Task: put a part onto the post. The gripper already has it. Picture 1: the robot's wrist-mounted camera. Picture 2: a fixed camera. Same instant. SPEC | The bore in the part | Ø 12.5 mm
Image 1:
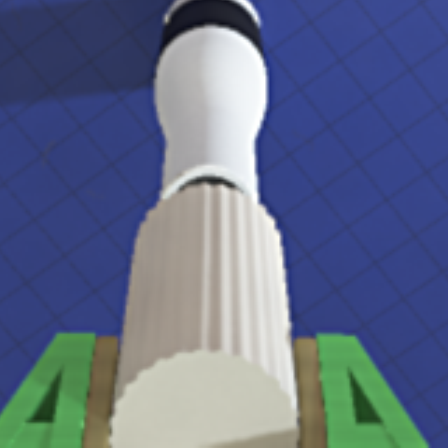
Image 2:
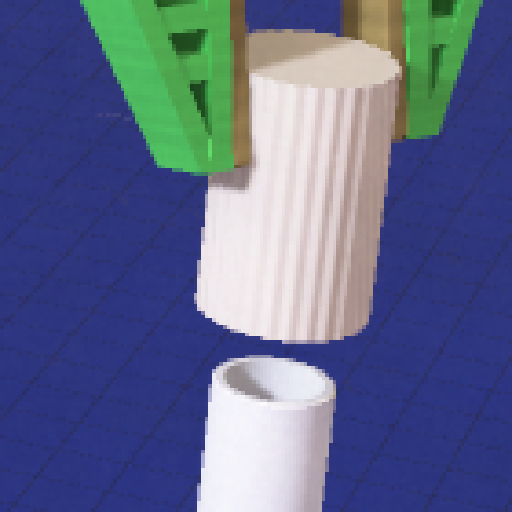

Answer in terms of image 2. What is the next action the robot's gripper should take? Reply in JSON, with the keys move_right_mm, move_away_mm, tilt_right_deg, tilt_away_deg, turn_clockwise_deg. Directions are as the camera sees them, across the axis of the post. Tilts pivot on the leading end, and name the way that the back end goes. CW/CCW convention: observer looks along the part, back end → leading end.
{"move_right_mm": 0.0, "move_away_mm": -0.1, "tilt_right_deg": 0, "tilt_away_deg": 0, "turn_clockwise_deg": 0}
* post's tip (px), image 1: [208, 212]
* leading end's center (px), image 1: [208, 252]
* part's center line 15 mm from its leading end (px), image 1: [206, 348]
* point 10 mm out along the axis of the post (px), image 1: [208, 265]
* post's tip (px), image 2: [274, 380]
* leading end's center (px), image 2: [282, 308]
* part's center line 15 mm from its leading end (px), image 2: [299, 162]
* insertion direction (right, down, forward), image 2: [-0.08, 0.93, 0.35]
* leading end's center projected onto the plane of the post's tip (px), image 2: [274, 380]
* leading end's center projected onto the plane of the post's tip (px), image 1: [208, 213]
